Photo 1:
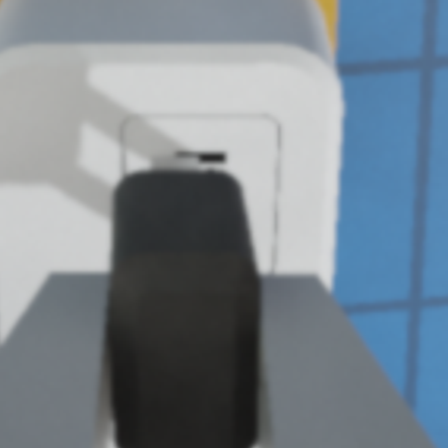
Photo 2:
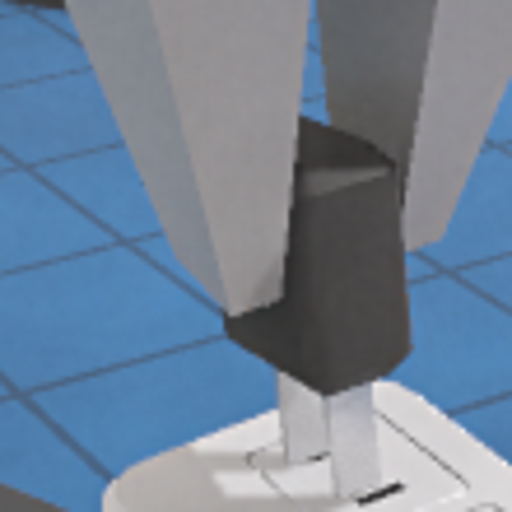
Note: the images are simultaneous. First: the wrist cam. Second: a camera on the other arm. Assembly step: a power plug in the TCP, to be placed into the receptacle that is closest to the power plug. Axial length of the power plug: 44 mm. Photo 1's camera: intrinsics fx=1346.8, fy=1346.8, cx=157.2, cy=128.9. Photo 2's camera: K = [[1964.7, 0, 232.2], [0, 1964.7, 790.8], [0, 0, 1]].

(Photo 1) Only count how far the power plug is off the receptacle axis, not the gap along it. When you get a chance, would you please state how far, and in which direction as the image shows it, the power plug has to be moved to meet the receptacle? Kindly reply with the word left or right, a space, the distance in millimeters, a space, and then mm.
right 3.4 mm

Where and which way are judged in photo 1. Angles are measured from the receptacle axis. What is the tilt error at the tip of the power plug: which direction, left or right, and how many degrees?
Left, 2°

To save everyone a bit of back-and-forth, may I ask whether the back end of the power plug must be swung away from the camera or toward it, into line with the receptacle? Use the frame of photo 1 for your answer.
Away

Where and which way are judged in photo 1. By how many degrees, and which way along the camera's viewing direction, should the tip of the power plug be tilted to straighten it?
7° toward the camera

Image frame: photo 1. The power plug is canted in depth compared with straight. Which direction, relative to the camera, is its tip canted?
Away from the camera
